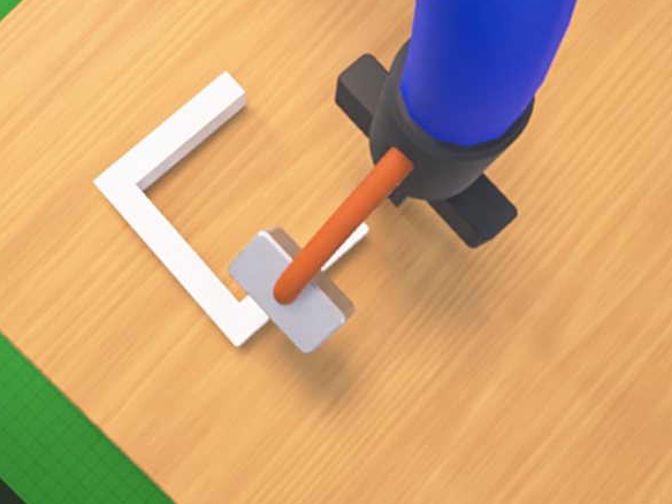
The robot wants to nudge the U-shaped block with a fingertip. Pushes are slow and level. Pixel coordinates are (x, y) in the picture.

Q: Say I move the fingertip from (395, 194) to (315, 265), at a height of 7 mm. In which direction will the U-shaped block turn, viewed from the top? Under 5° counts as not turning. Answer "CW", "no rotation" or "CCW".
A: CW
